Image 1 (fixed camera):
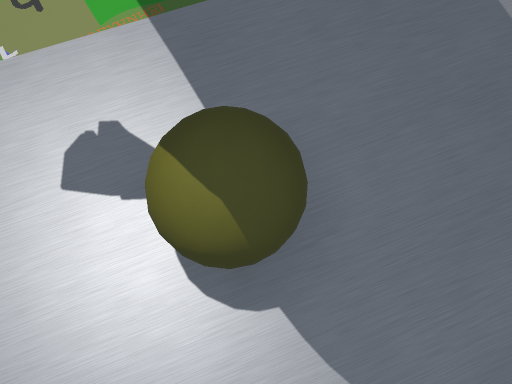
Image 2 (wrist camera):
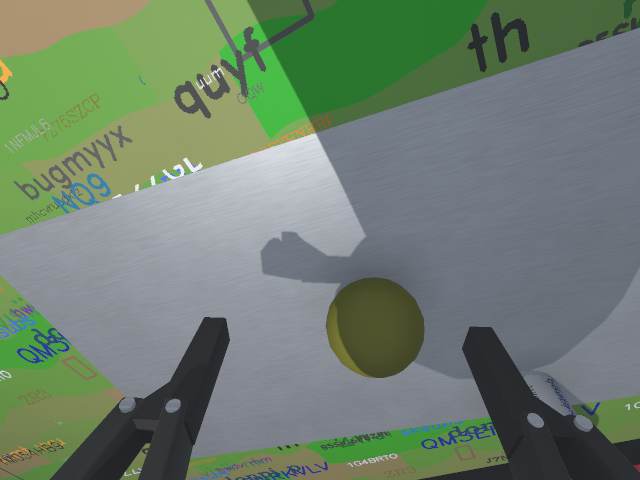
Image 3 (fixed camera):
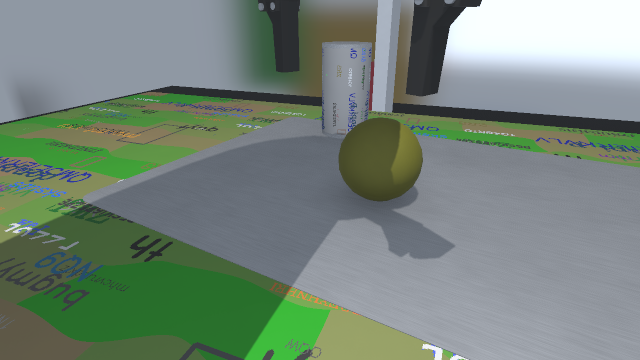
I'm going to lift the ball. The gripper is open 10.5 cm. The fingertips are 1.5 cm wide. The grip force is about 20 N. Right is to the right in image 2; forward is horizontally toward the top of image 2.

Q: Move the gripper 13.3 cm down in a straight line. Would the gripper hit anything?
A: Yes.
